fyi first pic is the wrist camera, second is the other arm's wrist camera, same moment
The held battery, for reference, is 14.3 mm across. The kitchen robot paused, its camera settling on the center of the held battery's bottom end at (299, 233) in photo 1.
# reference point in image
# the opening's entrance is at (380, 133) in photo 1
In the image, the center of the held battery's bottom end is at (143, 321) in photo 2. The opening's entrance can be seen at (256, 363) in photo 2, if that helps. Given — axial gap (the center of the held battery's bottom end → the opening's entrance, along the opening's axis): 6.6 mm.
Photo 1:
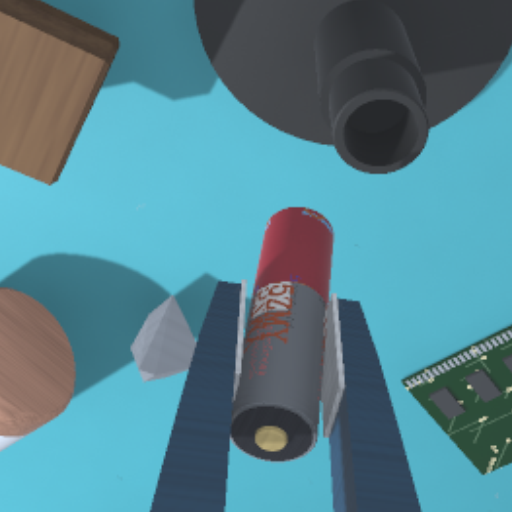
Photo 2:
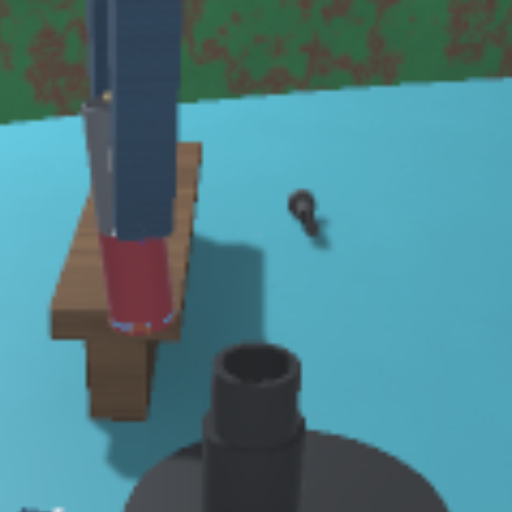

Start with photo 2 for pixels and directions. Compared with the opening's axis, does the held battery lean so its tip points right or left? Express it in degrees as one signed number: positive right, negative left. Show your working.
Tip at (143, 321)
10 mm back along its center line: (137, 279)
If it were straight, that would be at (142, 281)
The difference has a component of 4.7 px left
At about 4.64 px/mm, that's 4.7 / 4.64 = 1.0 mm
Its tail end leans asin(1.0 / 10) = 6° that way, so its tip points right
Final answer: 6
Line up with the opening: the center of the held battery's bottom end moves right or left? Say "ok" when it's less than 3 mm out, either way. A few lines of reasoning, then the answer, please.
Tip at (143, 321), opening at (256, 363)
Gap along the axis ≈ 6.6 mm
Pushed straight in, it lands at (143, 347)
Its miss has a component of 113.5 px left
Scale that way ≈ 4.56 px/mm
Offset = 113.5 / 4.56 = 24.9 mm
Final answer: right
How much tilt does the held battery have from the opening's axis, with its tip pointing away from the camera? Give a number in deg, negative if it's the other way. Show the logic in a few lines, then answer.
If it were straight, the held battery would be seen about 61° from end-on
It's seen about 65° from end-on
Its tail end leans 65 - 61 = 4° away from the camera, so its tip points towards the camera
Final answer: -4
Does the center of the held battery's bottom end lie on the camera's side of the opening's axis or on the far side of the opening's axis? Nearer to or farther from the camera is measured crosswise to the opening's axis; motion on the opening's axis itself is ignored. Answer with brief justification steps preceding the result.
Photo 2: tip at (143, 321), opening at (256, 363)
Photo 1: tip at (299, 233), opening at (380, 133)
Let g be the gap along the axis, d the offset away from photo 2's camera, and s the offset to the right in photo 2
s ≈ -24.9 mm
In photo 2 it looks 8.1 mm out along the axis: 0.86 g + 0.52 d + 0.03 s = 8.1
In photo 1 it looks 16.3 mm out along the axis: 0.48 g - 0.57 d - 0.67 s = 16.3
Solving: g = 6.5 mm, d = 6.2 mm
Final answer: far side
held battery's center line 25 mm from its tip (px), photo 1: (287, 319)
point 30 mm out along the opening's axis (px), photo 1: (399, 216)
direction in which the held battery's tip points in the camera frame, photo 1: [0.10, -0.56, 0.82]
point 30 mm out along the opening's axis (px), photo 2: (261, 237)
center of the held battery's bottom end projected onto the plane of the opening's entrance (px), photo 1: (299, 215)
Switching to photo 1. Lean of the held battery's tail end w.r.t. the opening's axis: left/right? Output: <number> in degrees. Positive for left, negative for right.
6
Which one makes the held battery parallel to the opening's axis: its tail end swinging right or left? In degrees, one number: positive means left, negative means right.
-6
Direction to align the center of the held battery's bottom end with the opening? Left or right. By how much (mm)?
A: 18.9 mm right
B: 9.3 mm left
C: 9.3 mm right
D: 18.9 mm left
A
